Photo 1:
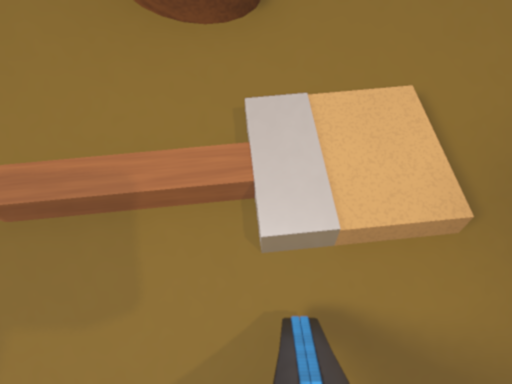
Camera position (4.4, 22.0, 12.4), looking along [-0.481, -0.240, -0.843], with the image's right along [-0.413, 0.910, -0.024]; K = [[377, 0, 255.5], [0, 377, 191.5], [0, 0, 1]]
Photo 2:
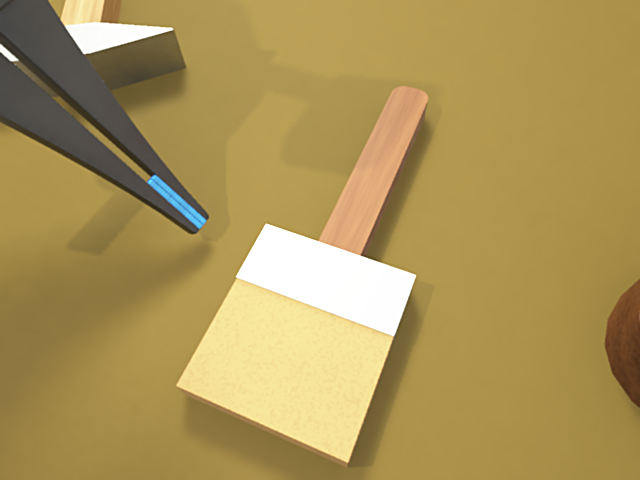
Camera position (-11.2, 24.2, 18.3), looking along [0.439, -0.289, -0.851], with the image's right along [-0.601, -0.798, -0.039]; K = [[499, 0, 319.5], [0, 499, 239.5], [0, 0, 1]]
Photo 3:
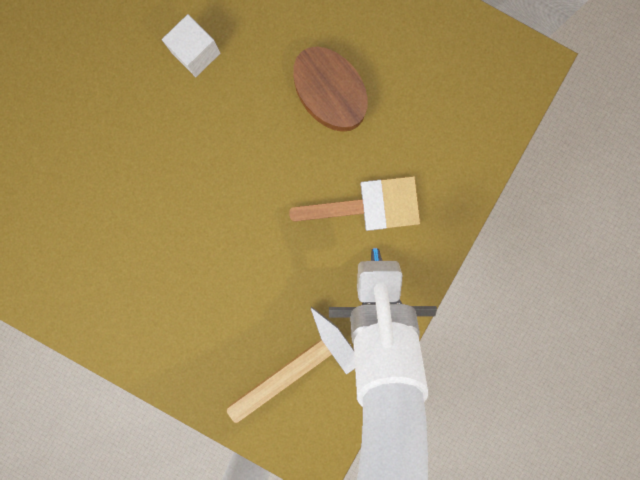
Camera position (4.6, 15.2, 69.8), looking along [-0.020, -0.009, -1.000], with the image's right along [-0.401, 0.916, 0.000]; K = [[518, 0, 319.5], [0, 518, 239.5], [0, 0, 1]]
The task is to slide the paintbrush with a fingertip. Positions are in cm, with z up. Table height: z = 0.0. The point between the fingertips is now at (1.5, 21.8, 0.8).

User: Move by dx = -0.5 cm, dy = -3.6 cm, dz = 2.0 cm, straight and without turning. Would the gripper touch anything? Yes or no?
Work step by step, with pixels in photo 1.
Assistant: Path of the gripper's tip: (299, 324) to (189, 237)
Height above the table: 0.8 cm to 2.8 cm
Nothing is in the way.
Answer: No
